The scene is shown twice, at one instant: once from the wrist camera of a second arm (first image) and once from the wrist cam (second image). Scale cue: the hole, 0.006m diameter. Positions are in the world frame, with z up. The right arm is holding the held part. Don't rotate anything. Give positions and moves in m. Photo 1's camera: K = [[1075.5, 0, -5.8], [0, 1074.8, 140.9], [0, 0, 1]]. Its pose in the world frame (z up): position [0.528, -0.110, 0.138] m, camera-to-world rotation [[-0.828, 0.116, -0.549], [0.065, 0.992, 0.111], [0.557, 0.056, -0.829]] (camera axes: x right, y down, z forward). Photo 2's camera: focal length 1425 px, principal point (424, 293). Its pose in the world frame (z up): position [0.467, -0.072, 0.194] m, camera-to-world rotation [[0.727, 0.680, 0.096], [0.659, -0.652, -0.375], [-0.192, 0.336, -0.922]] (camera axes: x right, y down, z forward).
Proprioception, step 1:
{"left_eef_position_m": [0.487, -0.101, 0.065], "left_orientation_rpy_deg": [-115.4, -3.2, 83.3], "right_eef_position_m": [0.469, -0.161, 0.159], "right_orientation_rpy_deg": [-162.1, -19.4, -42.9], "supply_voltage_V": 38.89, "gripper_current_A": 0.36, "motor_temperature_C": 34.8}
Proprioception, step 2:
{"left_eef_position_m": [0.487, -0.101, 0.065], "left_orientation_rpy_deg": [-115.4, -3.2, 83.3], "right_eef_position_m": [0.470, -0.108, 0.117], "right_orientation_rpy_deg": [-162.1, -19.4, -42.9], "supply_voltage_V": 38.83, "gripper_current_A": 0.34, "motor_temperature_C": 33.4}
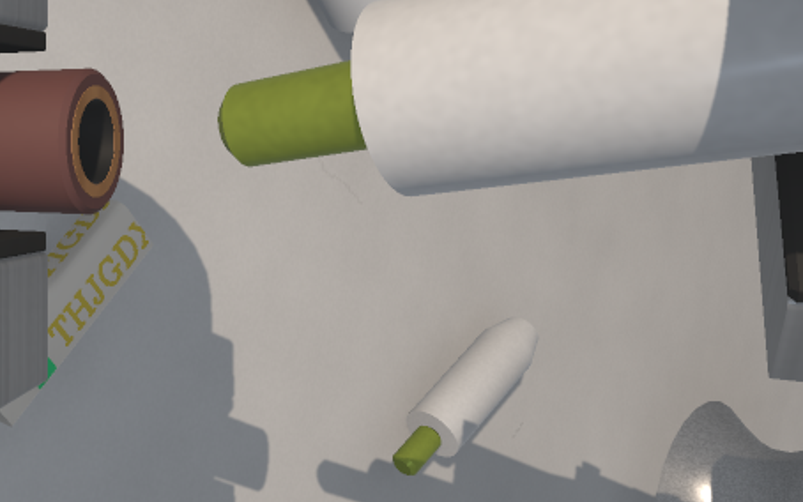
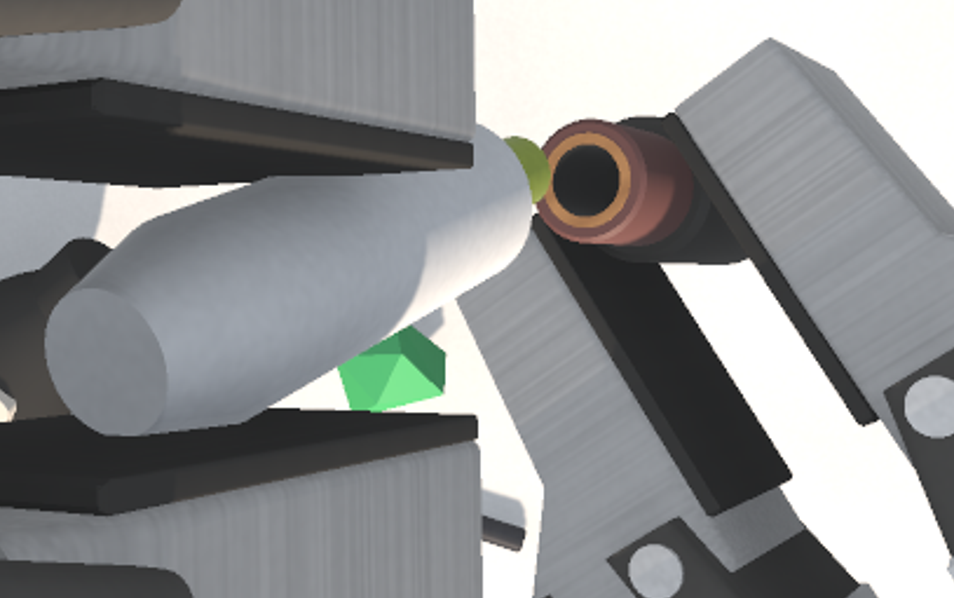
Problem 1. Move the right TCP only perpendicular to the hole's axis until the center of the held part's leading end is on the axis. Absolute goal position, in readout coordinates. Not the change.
[0.471, -0.107, 0.117]
